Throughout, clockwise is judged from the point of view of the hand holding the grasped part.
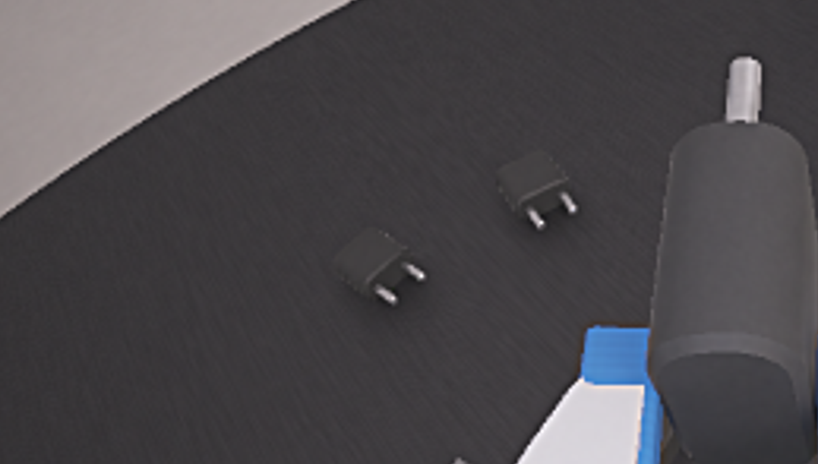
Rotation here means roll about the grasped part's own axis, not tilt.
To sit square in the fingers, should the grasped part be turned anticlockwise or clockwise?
Clockwise
